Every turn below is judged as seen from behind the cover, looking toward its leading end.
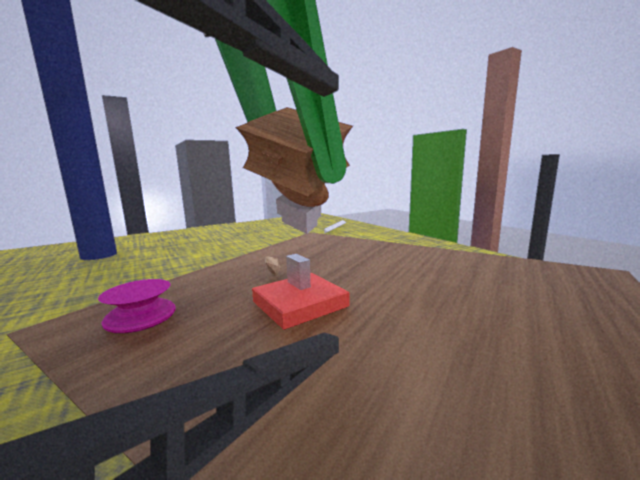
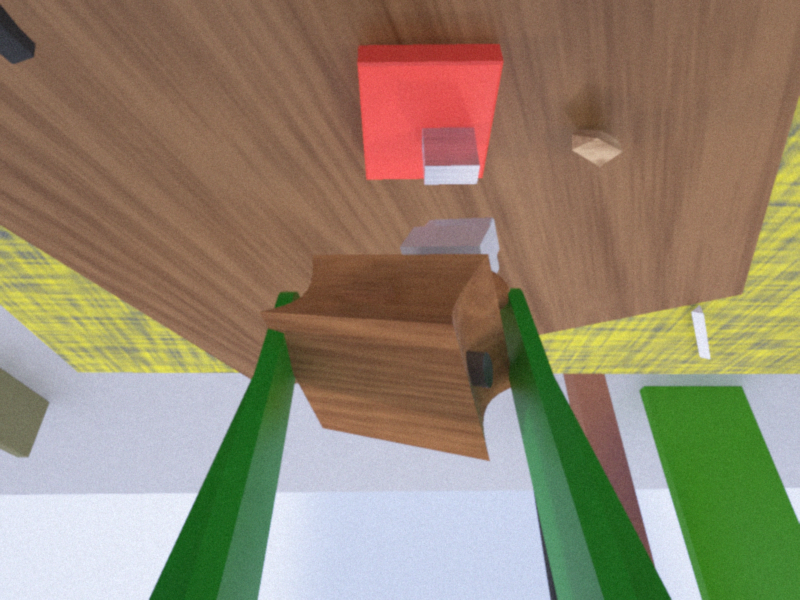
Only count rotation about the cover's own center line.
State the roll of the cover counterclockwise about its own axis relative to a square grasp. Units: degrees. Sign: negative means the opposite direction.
16
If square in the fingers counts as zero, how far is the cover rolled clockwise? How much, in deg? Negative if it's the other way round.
-16
